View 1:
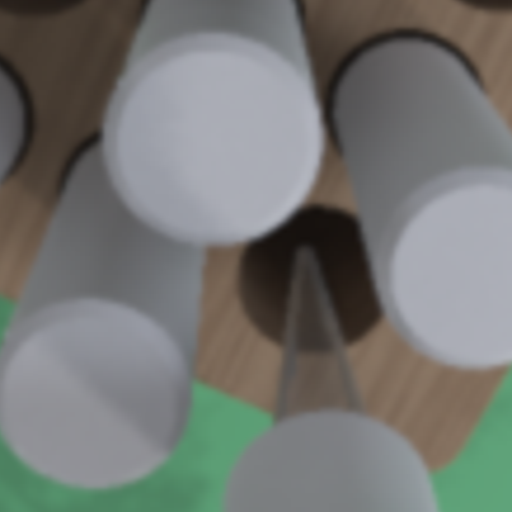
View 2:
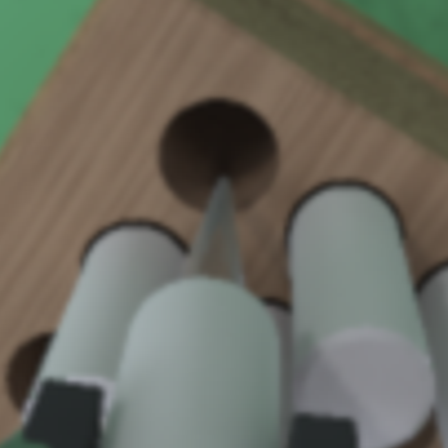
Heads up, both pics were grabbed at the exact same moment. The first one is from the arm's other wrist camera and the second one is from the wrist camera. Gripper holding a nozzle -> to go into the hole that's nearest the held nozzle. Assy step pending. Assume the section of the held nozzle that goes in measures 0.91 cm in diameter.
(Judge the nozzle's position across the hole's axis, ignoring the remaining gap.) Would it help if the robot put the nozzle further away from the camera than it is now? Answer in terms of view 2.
No
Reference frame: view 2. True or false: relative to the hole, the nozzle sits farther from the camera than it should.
True
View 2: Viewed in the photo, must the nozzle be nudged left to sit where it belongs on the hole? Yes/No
Yes
